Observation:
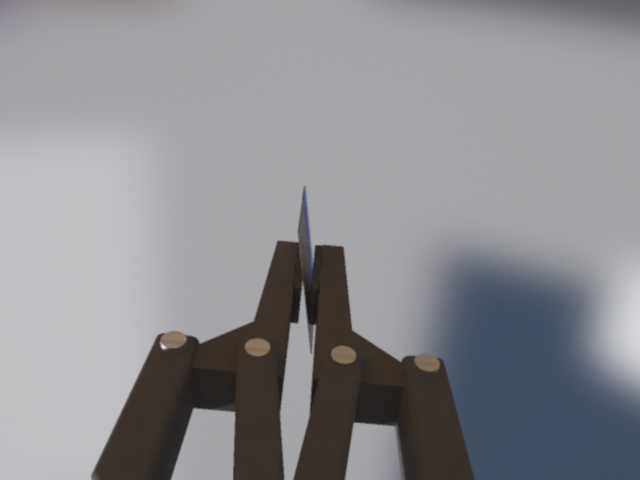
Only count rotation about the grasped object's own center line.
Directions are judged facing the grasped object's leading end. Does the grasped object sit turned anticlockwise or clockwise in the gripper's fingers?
Clockwise
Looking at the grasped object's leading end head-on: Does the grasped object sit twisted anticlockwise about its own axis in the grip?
No
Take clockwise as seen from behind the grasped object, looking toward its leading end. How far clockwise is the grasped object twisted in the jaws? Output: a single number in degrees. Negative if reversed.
-10
